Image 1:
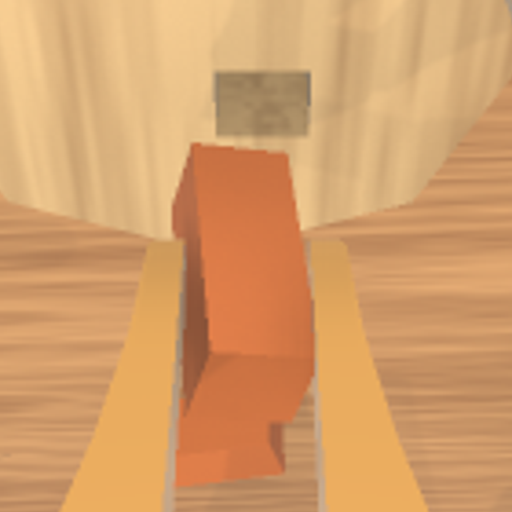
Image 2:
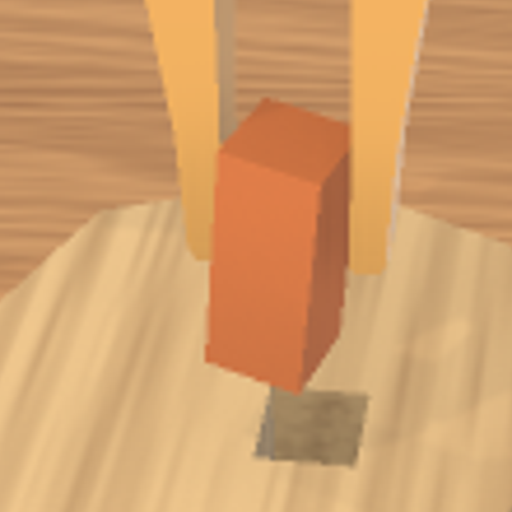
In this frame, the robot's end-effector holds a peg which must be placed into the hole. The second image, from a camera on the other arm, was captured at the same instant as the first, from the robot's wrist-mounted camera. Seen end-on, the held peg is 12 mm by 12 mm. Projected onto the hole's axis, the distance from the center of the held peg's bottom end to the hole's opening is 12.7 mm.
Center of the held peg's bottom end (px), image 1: (228, 181)
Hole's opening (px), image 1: (262, 105)
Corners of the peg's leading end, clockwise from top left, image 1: (191, 142), (287, 153), (262, 217), (171, 209)
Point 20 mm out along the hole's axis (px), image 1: (263, 227)
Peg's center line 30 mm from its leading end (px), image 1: (252, 388)
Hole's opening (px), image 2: (312, 425)
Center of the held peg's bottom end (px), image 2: (273, 348)
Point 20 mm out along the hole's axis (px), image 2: (307, 304)
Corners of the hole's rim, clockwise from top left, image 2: (271, 385), (370, 394), (355, 467), (253, 458)
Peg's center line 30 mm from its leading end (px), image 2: (291, 140)
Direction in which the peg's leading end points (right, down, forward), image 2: [-0.13, 0.77, 0.62]
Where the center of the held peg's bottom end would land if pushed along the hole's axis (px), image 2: (277, 424)
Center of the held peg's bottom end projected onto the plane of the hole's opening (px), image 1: (229, 106)
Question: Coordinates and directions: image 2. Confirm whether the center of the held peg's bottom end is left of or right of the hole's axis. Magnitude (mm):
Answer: Left, 4 mm
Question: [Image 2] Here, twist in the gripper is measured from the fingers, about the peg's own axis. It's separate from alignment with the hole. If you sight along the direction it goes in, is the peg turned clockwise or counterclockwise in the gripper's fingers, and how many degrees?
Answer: Clockwise, 14.5 degrees
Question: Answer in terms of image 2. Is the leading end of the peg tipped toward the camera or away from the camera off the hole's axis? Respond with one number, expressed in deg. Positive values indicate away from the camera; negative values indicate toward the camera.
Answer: -1.6
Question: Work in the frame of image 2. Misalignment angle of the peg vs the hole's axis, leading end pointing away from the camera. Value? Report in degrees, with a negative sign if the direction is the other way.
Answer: -1.6
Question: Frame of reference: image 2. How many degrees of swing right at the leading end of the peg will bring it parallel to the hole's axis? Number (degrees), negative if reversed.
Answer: 6.2
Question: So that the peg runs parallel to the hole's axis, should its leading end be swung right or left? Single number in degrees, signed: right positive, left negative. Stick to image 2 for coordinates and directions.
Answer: 6.2
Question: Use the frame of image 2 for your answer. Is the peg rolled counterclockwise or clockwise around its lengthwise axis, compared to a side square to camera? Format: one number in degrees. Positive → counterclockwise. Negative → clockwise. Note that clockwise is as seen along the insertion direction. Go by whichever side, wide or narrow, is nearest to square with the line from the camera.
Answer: -21.5
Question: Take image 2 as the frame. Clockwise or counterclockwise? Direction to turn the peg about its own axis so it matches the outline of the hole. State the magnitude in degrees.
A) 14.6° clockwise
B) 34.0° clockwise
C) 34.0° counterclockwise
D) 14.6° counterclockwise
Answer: D
